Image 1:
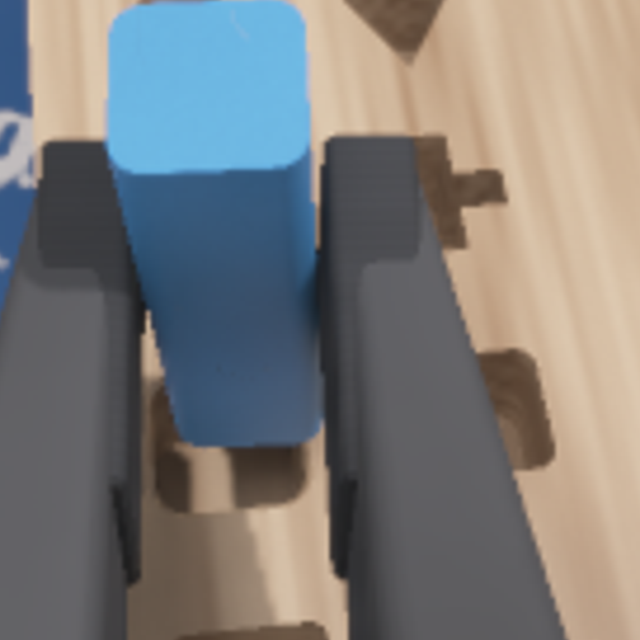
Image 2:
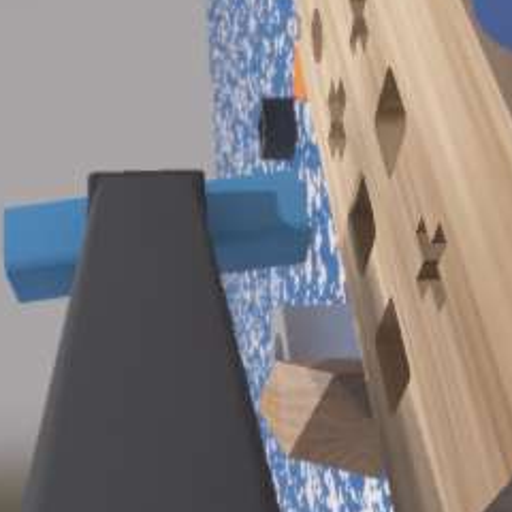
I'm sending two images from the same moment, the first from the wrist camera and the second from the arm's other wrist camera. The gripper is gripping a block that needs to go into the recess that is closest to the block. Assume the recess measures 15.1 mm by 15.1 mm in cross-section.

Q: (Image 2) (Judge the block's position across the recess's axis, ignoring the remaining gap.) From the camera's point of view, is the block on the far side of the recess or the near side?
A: The near side
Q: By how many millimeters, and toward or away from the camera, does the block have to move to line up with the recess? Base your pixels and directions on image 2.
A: 1.5 mm away from the camera.
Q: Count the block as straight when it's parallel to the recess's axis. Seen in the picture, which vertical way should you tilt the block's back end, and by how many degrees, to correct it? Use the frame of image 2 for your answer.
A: Up, 6°
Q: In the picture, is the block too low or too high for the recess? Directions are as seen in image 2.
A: It's too high in the picture.
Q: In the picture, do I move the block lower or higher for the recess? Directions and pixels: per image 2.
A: Move it lower in the picture.
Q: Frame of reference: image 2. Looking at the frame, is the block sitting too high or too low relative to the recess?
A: Too high
